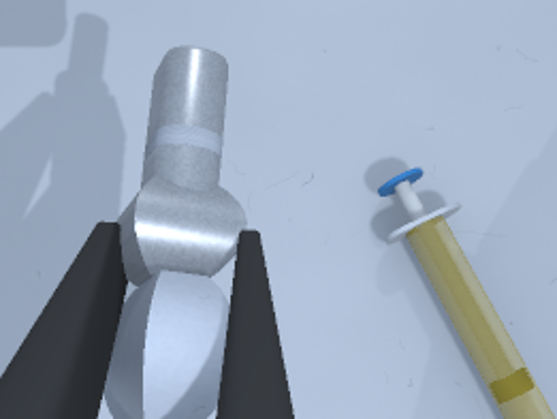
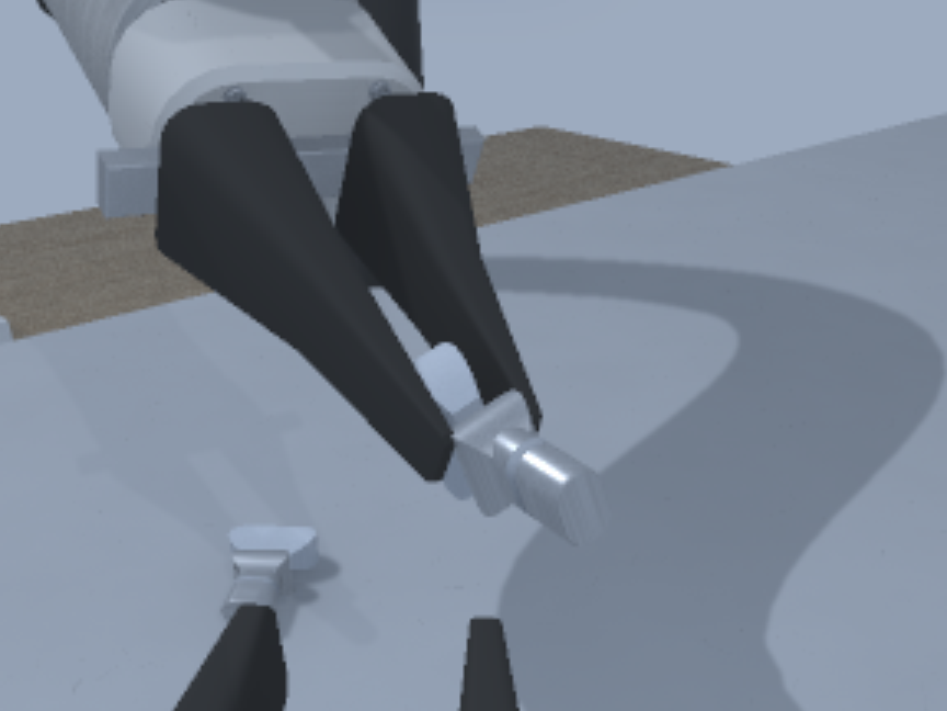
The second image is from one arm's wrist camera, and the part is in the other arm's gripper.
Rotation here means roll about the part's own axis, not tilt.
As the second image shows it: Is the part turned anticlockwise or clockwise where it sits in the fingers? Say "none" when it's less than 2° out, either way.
anticlockwise
